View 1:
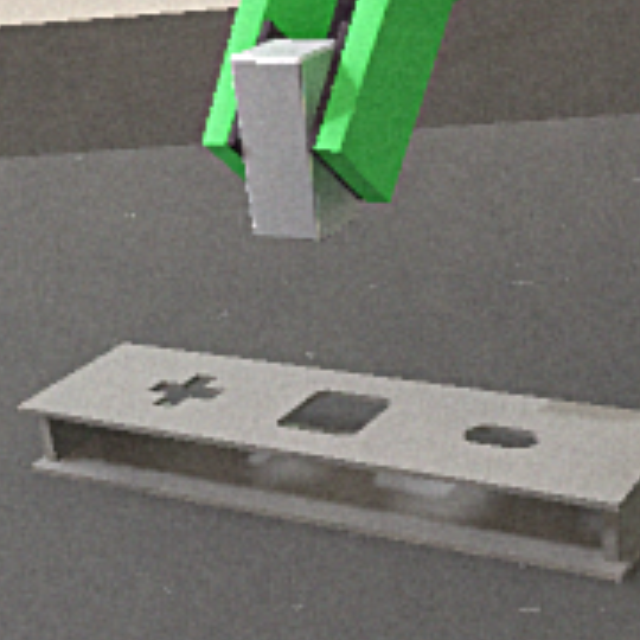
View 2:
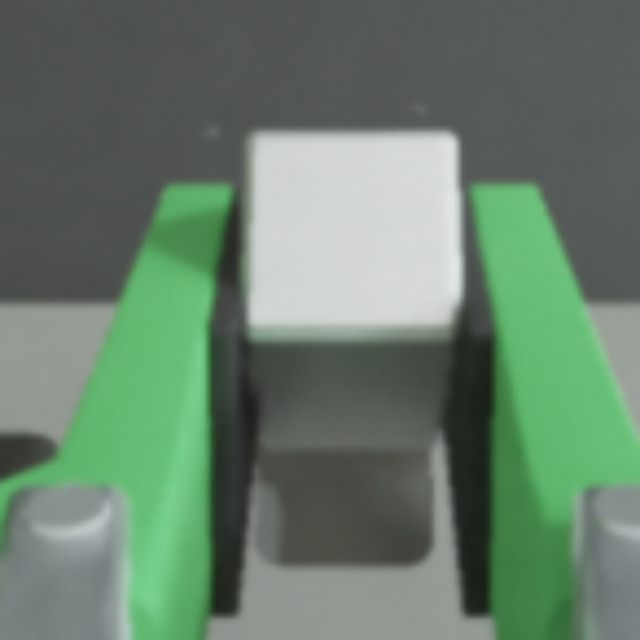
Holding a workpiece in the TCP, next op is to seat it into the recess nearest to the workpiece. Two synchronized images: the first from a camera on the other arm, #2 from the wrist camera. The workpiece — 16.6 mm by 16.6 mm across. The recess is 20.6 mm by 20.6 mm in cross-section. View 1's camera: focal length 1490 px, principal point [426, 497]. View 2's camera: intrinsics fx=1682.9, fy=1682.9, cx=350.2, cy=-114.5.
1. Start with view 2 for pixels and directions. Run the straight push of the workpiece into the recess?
Yes. It's lined up and straight, so slide it straight in.
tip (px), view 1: [307, 228]
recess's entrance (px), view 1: [335, 412]
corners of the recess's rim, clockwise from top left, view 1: [271, 425], [319, 388], [397, 399], [352, 437]
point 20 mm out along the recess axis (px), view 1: [325, 328]
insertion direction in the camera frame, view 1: [0.08, 0.88, 0.46]
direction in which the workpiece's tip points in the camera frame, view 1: [0.08, 0.88, 0.46]
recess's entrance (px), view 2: [344, 472]
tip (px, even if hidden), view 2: [350, 362]
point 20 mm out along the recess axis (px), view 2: [343, 430]
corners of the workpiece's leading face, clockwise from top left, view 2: [274, 285], [427, 285], [431, 442], [270, 442]
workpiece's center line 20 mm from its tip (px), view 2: [350, 296]
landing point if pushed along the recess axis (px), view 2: [350, 464]
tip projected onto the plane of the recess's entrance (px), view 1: [330, 413]
